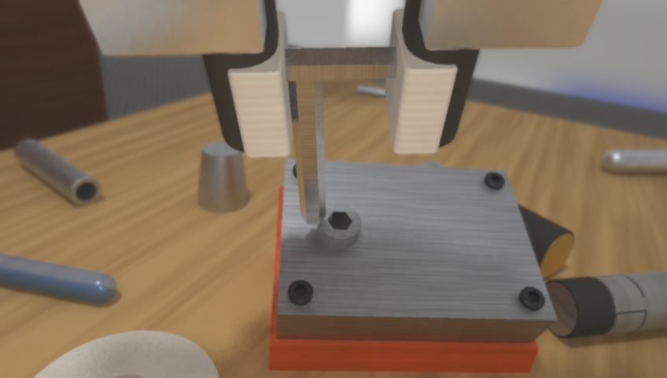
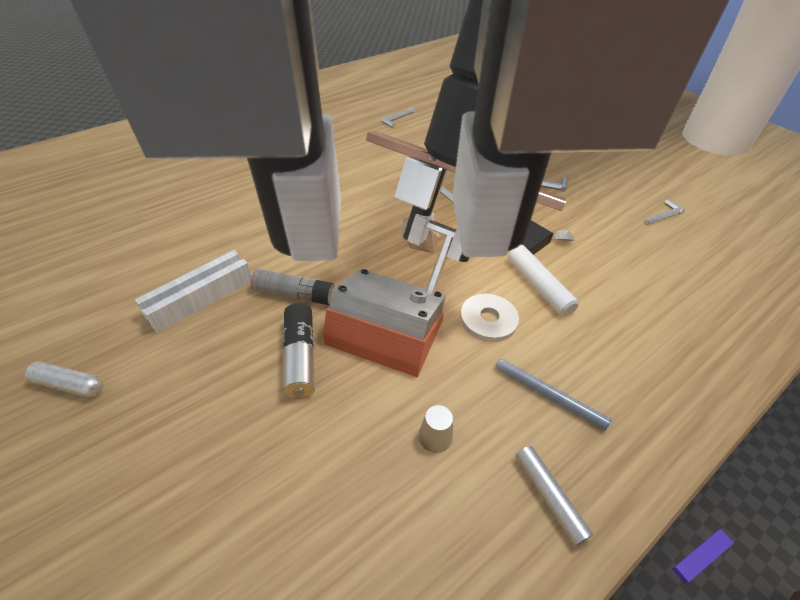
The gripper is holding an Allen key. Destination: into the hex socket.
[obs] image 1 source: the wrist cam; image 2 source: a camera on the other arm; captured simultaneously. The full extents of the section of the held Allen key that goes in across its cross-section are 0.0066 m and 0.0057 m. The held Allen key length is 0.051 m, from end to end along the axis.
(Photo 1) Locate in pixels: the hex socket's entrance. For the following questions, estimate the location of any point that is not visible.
(339, 220)
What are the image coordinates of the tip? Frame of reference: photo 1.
(313, 216)
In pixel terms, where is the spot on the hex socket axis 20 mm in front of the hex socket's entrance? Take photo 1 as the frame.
(349, 171)
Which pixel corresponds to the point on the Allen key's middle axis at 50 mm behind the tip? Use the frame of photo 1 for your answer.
(303, 51)
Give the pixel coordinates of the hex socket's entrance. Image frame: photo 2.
(419, 293)
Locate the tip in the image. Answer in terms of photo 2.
(429, 293)
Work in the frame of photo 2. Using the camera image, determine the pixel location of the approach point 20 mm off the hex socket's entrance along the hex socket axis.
(424, 267)
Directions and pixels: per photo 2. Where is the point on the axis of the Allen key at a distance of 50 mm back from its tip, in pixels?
(452, 229)
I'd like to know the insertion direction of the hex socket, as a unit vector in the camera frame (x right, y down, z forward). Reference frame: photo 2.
[-0.18, 0.90, 0.41]
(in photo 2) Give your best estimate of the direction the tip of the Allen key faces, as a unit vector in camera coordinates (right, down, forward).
[-0.28, 0.86, 0.43]
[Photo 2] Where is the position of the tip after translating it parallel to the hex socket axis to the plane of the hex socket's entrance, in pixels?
(428, 296)
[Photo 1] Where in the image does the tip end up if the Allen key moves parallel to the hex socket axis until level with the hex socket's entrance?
(312, 220)
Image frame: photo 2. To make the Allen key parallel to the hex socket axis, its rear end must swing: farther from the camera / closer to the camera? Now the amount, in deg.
farther, 1°
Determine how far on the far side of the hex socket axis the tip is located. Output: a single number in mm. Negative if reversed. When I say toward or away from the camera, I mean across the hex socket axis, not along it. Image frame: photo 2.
-1.0
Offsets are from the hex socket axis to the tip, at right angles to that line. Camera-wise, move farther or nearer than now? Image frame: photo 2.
Farther
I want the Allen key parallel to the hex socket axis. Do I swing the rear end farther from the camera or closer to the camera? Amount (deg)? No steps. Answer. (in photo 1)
farther, 1°
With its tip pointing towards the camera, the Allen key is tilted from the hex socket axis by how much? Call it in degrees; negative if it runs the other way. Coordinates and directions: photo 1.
-1
